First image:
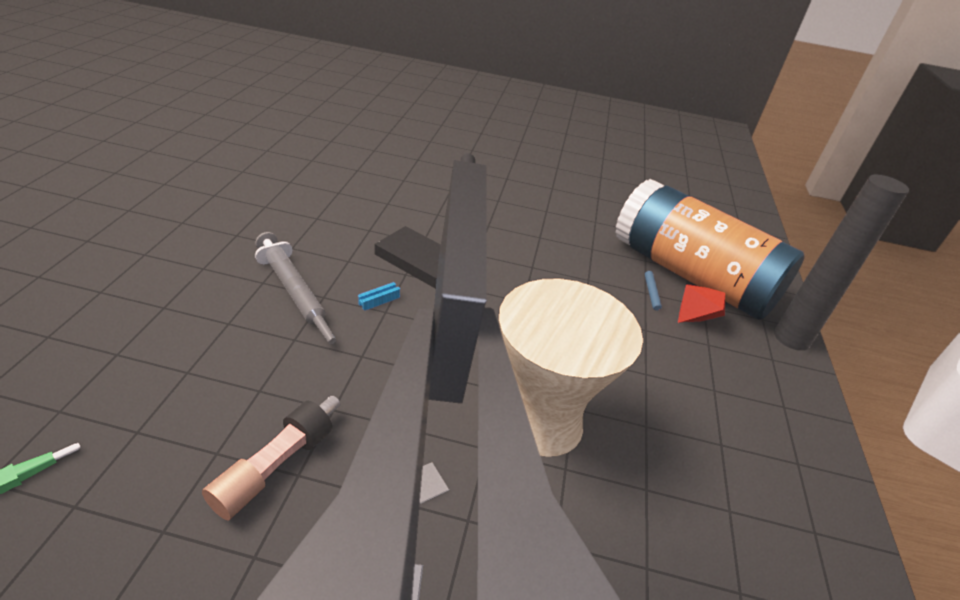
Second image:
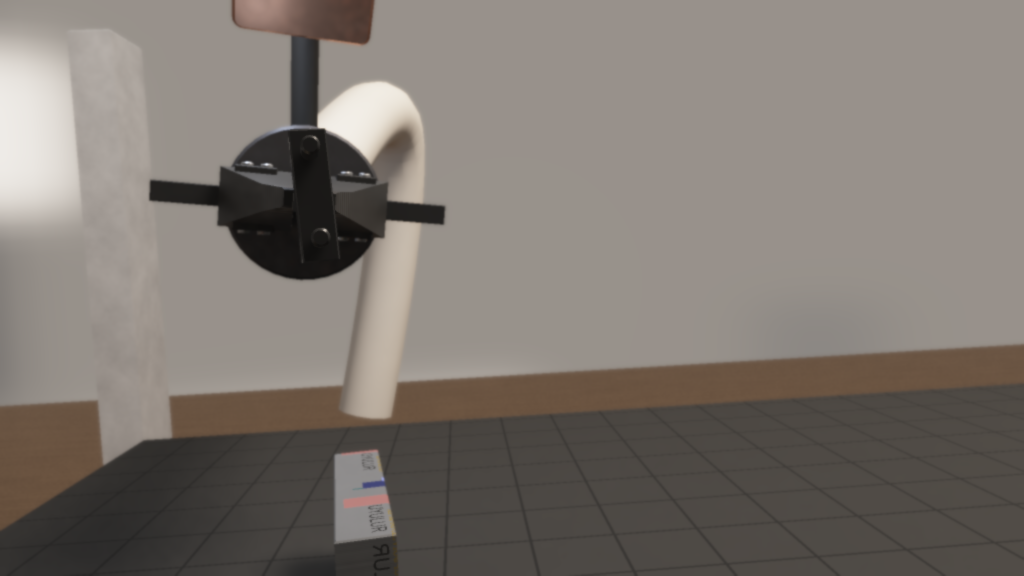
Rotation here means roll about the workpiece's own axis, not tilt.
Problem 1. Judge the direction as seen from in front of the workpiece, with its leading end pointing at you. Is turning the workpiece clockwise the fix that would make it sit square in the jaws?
yes

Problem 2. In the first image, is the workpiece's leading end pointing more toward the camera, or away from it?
away

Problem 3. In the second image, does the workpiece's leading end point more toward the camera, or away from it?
toward

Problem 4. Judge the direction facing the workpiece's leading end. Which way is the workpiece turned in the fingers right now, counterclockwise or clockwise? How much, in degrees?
9.6° counterclockwise
